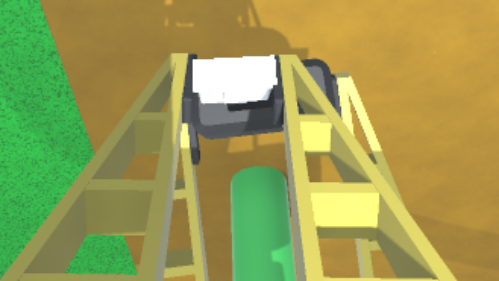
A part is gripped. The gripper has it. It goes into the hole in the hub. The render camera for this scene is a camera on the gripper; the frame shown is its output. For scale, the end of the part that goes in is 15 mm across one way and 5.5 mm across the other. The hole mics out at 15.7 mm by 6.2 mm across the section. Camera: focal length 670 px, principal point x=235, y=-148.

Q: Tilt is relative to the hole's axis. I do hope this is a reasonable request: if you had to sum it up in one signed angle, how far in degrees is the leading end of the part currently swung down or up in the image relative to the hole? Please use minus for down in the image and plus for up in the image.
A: -2°
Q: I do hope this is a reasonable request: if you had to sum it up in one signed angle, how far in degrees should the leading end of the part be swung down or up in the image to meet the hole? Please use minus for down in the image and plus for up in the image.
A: +2°
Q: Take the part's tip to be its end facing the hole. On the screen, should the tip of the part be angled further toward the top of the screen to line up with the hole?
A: Yes
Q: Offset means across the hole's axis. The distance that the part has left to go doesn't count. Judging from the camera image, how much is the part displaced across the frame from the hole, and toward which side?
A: 5.3 mm toward the left
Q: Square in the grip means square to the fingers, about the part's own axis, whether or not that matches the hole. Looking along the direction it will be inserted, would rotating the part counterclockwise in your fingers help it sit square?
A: No
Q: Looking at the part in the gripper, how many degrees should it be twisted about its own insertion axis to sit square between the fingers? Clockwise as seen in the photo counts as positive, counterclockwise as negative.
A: 4°
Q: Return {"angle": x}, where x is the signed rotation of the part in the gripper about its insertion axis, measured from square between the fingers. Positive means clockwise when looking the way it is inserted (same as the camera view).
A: {"angle": -4}
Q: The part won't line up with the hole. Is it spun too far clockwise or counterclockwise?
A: It's spun 3° too far clockwise.
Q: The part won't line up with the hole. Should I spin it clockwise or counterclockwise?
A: Spin it 3° counterclockwise.
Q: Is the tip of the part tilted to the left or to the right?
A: The tip is tilted to the left.
